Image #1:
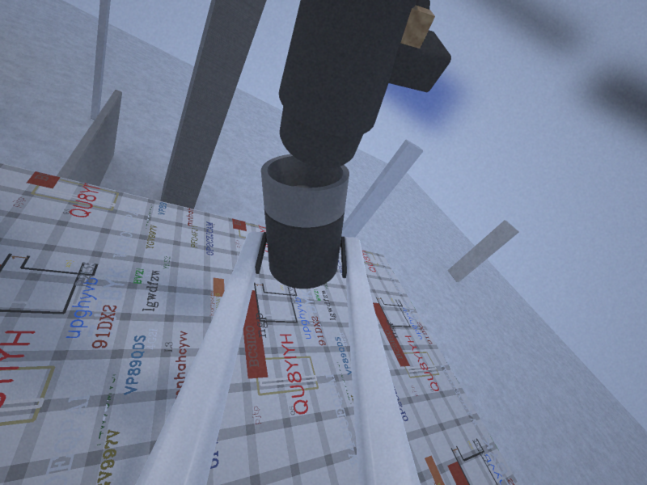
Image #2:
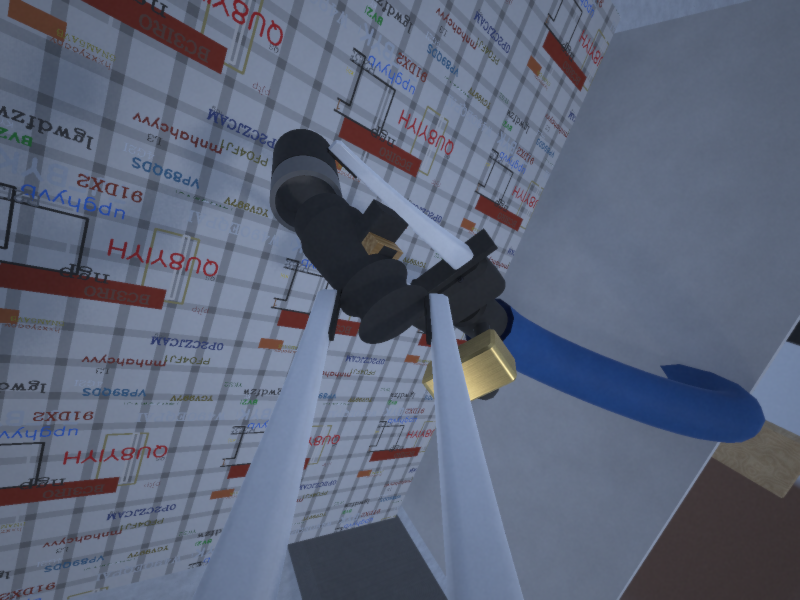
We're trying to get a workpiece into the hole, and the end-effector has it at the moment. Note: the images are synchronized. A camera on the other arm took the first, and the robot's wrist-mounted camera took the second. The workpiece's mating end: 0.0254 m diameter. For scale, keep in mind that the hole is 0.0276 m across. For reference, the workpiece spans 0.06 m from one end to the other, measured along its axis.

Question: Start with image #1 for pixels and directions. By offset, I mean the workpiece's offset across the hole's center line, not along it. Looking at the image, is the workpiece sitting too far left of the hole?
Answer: No
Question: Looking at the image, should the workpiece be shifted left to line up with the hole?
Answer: Yes
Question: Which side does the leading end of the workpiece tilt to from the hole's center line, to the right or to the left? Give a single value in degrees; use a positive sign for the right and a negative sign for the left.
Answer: -11
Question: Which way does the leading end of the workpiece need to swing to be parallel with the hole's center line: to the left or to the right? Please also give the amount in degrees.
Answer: right, 11°
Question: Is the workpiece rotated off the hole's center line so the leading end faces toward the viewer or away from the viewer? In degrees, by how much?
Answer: away, 17°
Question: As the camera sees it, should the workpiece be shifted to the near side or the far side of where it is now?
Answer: the far side
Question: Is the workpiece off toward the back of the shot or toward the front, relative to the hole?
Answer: Toward the front
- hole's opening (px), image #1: (305, 169)
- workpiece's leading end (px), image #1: (317, 142)
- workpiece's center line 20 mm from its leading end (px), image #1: (335, 80)
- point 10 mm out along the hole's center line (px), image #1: (306, 142)
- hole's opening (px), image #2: (307, 204)
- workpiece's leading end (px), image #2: (321, 218)
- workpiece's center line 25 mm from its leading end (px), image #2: (348, 253)
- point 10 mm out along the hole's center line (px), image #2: (308, 216)
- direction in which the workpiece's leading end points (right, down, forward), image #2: [-0.53, -0.68, 0.51]
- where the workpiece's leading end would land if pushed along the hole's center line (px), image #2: (320, 204)
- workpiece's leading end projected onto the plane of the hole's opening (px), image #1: (316, 175)
